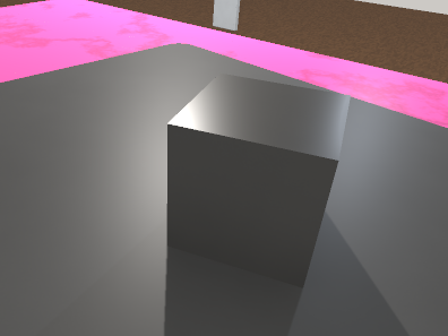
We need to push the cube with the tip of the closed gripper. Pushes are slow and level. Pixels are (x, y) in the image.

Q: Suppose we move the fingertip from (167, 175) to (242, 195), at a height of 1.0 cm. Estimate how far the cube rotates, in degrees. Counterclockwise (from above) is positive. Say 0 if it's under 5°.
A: -12
